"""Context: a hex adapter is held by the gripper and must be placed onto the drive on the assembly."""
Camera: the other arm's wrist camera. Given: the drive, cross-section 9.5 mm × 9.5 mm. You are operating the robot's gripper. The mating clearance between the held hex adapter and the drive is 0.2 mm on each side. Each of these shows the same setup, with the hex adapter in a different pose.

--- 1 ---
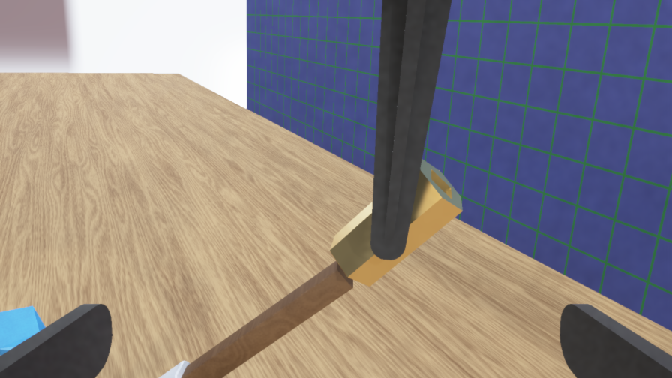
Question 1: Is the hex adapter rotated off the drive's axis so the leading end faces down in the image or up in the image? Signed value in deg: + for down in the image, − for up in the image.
5
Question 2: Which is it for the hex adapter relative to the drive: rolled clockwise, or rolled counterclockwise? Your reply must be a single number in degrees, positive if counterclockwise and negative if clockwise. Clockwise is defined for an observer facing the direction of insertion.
0
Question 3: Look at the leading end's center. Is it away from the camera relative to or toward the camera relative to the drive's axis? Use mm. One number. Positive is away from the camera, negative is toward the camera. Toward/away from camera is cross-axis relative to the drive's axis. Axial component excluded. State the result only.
1
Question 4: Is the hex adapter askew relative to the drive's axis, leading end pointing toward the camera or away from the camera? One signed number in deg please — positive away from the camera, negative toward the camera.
12
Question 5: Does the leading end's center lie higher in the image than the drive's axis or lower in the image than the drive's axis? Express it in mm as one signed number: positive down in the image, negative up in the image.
-2
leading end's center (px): [351, 260]
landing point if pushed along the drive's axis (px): [342, 267]

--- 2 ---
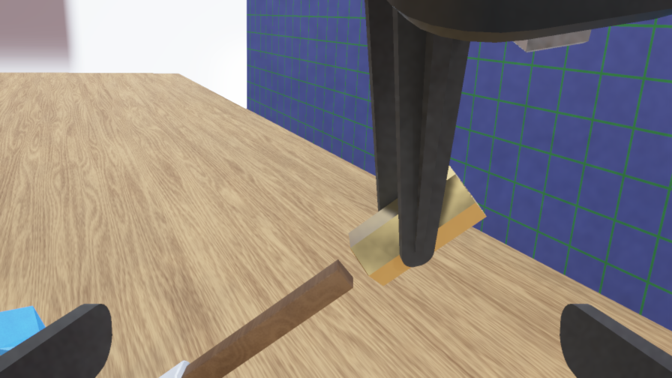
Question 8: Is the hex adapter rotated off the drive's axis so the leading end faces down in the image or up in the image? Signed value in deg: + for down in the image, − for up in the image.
0
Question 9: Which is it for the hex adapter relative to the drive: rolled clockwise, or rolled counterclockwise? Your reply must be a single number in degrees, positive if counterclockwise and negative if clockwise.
7
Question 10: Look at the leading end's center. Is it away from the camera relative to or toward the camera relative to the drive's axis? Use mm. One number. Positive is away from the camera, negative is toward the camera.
1
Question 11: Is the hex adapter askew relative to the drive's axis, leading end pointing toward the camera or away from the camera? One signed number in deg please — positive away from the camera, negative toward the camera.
0
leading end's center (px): [365, 259]
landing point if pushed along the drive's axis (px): [346, 272]

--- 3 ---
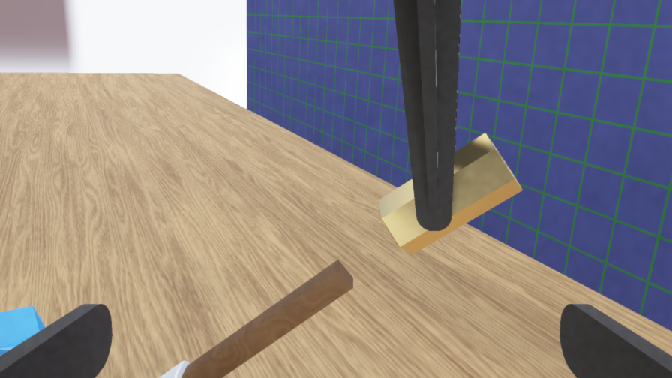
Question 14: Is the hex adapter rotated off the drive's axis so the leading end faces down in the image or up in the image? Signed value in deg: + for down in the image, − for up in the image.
-4
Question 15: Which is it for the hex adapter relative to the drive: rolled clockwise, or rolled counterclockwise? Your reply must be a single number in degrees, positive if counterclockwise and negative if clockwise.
14
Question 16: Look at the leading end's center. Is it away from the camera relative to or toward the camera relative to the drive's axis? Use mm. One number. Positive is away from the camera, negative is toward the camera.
2
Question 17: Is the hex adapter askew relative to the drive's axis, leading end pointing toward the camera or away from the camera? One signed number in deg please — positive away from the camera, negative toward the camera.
5
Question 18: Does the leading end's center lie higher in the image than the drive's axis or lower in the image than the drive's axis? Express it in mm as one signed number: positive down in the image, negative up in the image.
-3
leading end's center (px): [394, 227]
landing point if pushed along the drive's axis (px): [341, 265]
